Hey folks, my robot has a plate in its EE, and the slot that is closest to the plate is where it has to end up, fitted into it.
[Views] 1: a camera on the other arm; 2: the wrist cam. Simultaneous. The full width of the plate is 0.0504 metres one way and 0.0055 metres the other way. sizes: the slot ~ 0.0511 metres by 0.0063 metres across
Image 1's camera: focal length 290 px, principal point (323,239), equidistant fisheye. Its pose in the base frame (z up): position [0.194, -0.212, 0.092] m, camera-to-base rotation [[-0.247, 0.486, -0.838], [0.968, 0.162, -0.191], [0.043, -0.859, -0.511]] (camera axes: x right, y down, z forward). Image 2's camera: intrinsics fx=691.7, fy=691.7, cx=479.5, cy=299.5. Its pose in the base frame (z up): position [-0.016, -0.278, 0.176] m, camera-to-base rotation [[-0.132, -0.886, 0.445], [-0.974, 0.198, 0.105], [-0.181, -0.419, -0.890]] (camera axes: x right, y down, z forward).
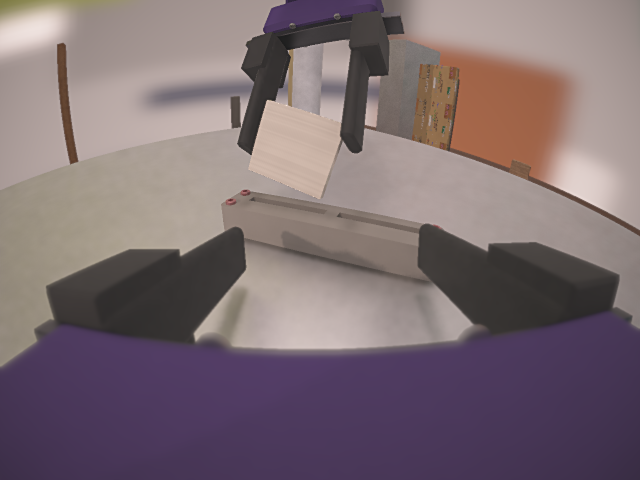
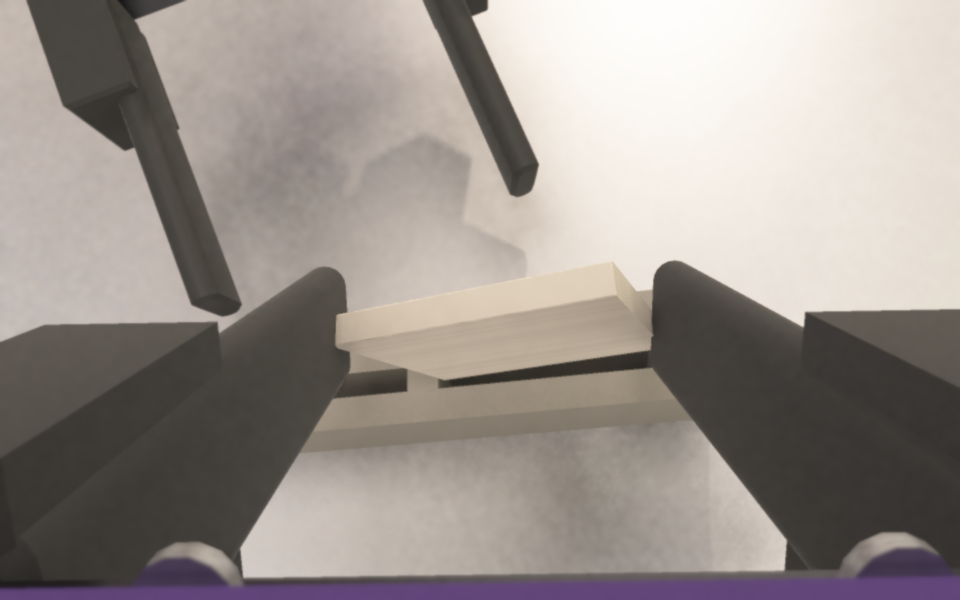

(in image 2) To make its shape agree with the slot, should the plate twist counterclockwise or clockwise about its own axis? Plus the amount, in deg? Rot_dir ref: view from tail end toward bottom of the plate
1 degree counterclockwise
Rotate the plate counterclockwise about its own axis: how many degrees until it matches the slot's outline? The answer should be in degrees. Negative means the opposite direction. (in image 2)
+1
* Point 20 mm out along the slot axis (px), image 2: (532,334)
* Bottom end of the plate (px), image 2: (547,352)
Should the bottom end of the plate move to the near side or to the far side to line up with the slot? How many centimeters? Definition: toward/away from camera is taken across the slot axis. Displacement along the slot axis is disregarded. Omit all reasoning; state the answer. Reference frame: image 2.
0.2 cm to the far side
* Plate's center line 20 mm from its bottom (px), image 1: (293,151)
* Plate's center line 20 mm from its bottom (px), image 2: (515,335)
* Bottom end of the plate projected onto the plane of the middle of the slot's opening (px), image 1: (284,203)
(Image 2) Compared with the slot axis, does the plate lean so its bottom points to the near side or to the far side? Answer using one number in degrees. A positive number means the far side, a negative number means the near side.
+7
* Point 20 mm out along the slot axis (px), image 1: (286,173)
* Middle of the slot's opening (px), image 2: (542,366)
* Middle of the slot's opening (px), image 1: (286,204)
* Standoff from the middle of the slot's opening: 1.3 cm
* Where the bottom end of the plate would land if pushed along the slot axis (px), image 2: (552,372)
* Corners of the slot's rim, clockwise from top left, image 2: (437,364), (649,342), (653,367), (438,388)
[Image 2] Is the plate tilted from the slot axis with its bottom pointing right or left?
Right
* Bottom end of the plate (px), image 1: (284,182)
